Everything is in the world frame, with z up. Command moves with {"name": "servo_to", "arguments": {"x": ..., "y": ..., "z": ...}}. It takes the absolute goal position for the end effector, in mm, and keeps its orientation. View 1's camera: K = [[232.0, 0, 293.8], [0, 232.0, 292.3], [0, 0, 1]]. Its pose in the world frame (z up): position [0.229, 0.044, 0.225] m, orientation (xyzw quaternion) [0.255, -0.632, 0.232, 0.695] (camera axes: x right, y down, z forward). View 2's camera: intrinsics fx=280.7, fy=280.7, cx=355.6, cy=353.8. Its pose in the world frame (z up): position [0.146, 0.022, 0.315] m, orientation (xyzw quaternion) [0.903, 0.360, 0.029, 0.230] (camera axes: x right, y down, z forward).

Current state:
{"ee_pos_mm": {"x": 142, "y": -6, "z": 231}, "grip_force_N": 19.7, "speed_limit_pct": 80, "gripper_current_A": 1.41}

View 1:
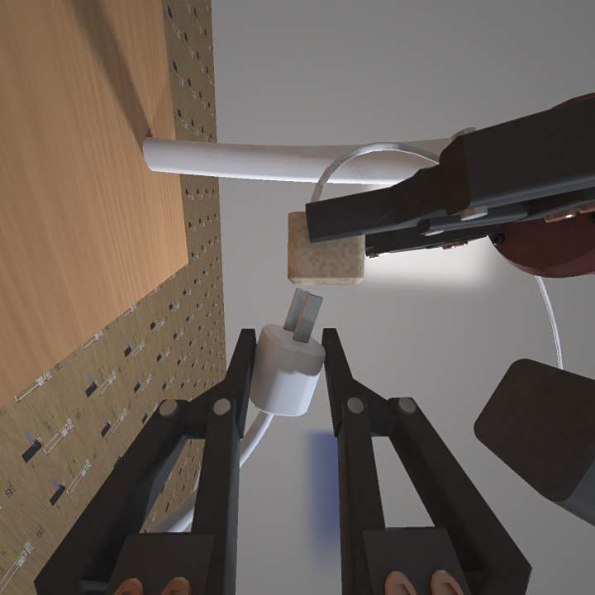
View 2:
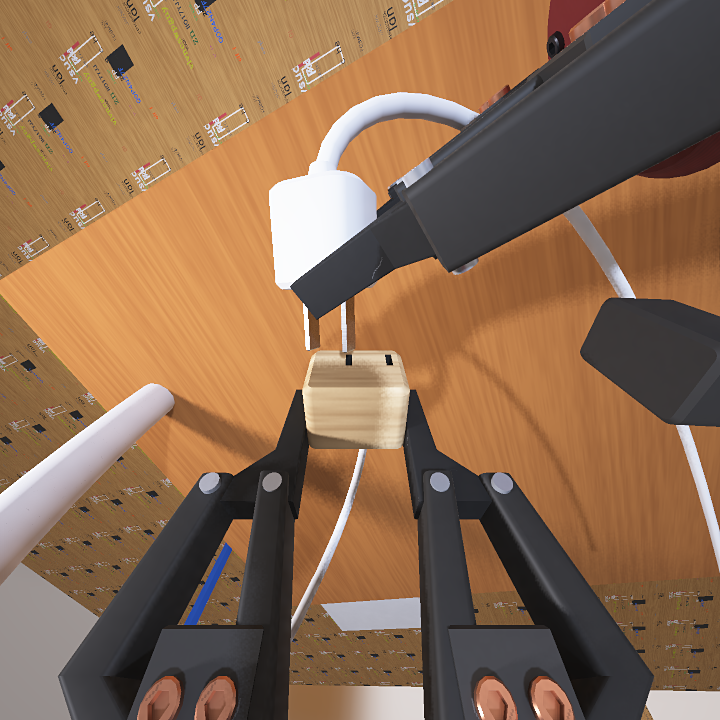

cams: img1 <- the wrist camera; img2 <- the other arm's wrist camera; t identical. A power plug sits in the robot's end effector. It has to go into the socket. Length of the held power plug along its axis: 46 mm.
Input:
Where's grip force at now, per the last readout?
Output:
19.7 N
